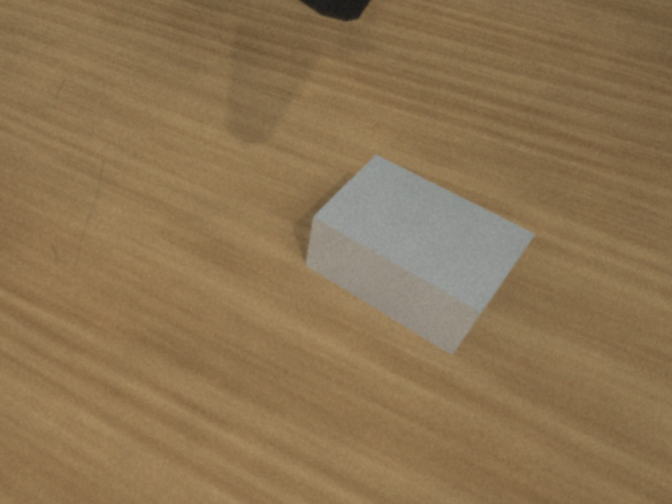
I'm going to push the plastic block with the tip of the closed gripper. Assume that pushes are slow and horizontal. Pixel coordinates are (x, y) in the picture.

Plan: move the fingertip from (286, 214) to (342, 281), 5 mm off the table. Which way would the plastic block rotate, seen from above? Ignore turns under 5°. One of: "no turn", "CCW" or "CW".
CCW
